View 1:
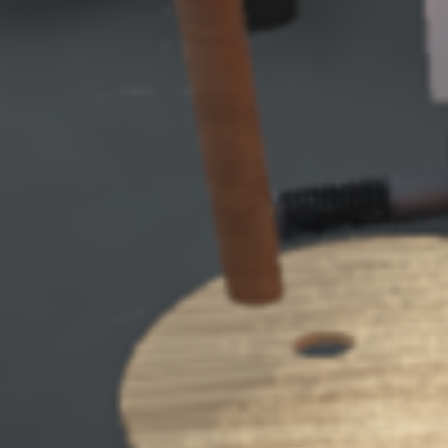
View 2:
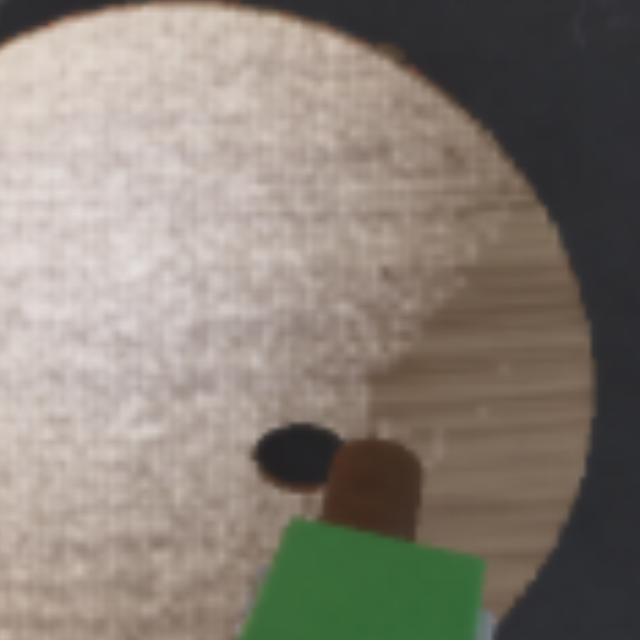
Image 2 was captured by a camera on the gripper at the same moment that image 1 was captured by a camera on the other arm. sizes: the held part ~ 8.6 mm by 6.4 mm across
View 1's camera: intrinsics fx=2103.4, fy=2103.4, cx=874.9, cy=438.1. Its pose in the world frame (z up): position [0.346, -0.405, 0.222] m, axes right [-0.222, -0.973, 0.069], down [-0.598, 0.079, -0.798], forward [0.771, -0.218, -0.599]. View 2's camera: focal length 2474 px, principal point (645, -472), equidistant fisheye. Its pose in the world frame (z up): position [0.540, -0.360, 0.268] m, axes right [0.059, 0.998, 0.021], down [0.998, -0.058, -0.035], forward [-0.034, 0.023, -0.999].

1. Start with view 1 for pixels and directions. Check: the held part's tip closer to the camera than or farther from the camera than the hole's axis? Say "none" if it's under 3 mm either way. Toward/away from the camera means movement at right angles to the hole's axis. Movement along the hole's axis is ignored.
none
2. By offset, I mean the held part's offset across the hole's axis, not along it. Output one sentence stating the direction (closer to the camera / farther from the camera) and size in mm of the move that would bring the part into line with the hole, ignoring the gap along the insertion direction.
Move it 2 mm farther from the camera.
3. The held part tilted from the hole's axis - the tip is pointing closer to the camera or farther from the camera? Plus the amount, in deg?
2° farther
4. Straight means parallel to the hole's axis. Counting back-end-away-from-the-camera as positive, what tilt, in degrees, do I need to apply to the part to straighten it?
2 degrees
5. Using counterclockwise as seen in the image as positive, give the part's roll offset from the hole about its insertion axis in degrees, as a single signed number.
-15
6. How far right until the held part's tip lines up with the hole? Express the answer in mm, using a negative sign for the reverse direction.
+9
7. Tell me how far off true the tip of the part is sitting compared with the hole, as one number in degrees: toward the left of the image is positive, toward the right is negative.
-2°
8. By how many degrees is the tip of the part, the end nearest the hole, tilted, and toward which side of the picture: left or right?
2° to the right
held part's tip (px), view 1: (256, 293)
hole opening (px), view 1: (323, 344)
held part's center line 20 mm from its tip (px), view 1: (237, 179)
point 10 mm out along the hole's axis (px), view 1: (317, 289)
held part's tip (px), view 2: (378, 470)
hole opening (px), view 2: (301, 458)
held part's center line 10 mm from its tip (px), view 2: (371, 502)
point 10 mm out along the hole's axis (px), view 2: (290, 492)
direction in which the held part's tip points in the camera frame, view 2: [-0.04, 0.07, 1.00]
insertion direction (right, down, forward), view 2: [-0.02, 0.04, 1.00]
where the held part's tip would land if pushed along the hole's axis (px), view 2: (388, 430)
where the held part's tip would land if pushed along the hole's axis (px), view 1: (264, 358)
